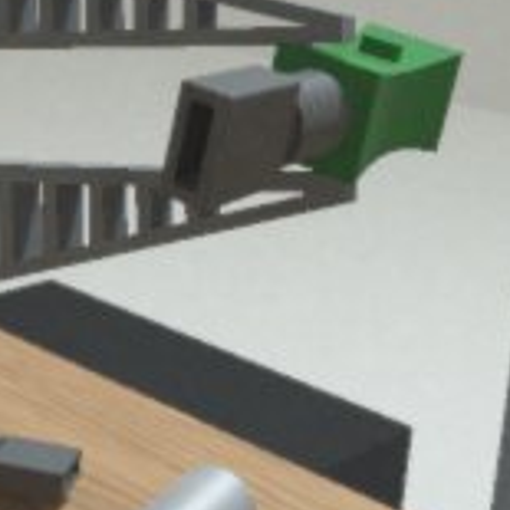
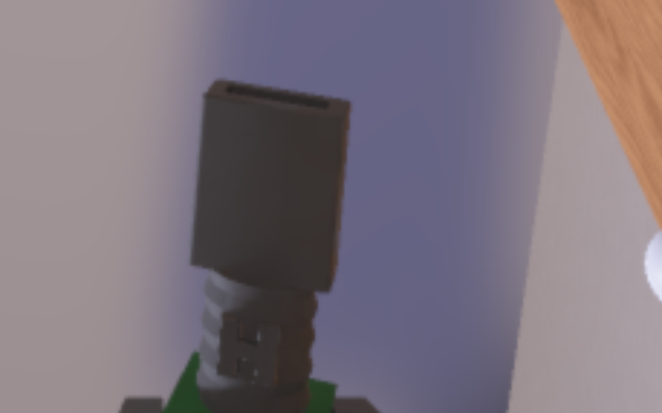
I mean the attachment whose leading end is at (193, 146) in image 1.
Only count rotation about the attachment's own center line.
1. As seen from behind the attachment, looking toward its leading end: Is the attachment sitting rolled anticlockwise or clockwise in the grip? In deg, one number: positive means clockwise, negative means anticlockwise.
-18

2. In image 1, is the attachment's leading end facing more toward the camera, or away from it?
toward

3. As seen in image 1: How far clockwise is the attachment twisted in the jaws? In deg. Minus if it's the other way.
+18
